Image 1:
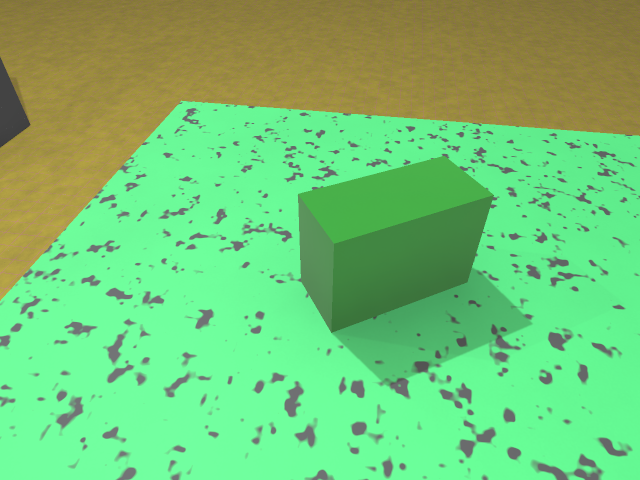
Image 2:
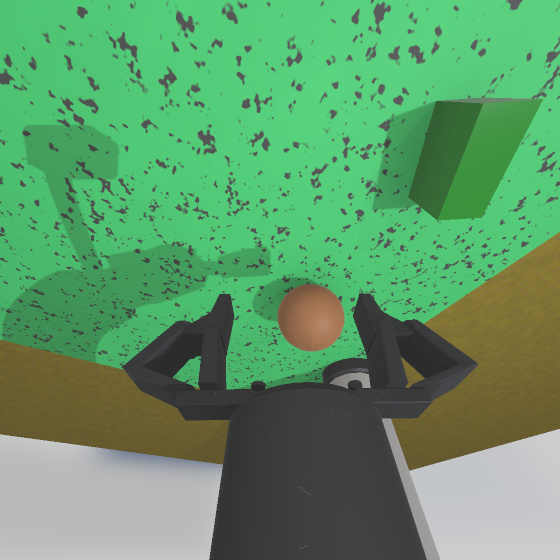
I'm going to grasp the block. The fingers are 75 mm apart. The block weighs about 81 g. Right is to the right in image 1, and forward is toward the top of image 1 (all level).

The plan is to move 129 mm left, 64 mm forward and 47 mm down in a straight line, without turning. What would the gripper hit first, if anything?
Nothing
